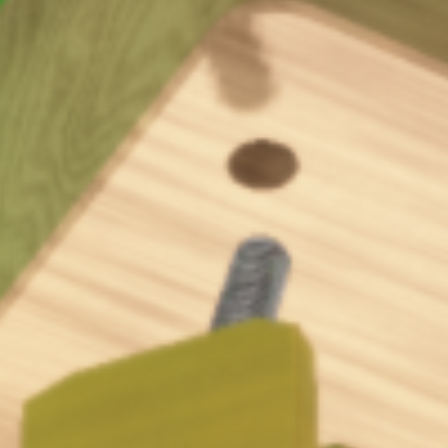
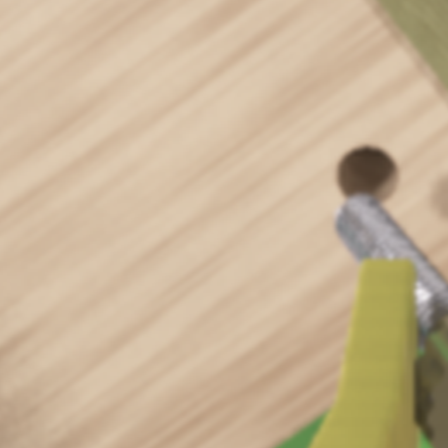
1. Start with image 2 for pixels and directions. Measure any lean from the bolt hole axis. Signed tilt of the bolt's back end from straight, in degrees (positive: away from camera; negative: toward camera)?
-5°
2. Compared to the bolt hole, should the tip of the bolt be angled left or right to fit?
Right.
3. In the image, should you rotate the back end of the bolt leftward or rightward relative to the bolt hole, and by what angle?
Leftward, 20°
